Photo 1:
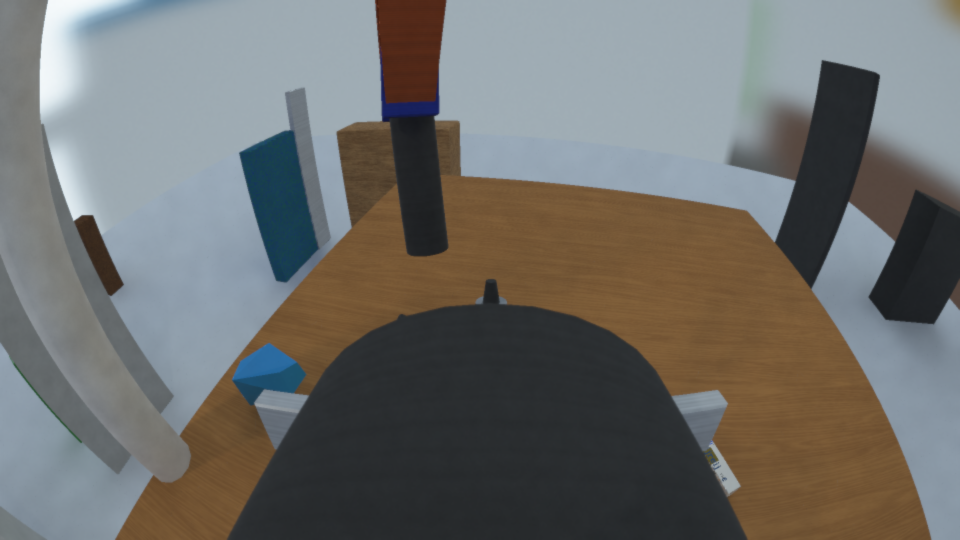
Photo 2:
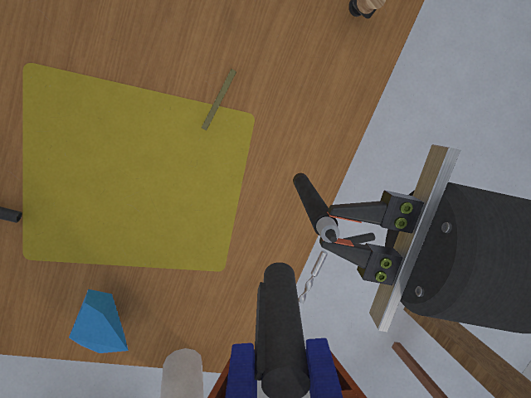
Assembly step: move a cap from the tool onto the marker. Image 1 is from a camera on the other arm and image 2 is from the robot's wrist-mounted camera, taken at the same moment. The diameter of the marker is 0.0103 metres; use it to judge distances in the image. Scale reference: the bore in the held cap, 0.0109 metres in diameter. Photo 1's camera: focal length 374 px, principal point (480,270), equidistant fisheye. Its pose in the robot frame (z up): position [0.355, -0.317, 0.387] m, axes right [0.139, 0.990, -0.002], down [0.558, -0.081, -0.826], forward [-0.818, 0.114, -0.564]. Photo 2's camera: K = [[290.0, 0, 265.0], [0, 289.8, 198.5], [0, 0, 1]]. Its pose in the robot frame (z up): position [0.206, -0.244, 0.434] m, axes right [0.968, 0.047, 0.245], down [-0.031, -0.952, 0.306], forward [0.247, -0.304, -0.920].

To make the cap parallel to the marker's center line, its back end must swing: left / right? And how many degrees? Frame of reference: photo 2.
2 degrees right
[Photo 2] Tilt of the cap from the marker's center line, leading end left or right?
right
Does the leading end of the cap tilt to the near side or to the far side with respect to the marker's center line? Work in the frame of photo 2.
near side
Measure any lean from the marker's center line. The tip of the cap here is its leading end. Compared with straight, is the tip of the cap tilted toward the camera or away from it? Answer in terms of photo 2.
The tip is tilted 4° toward the camera.
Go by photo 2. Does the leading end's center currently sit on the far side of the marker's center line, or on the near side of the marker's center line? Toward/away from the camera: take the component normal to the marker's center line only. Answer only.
far side
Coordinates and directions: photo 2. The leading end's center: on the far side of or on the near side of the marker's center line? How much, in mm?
8.5 mm to the far side
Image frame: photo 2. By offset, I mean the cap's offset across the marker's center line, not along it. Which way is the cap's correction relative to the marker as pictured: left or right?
Right
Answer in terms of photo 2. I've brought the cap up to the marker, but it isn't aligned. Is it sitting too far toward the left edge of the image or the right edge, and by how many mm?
The left edge, 29.0 mm
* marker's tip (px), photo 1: (491,280)
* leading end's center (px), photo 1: (427,250)
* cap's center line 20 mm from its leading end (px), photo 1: (420,192)
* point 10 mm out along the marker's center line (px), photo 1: (490,247)
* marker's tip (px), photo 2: (333,239)
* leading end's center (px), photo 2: (279,275)
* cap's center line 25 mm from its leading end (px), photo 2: (281,313)
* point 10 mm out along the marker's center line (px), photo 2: (339,249)
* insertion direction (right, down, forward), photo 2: [-0.01, -0.28, 0.96]
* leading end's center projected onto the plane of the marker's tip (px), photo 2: (278,272)
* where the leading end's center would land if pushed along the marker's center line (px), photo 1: (428,257)
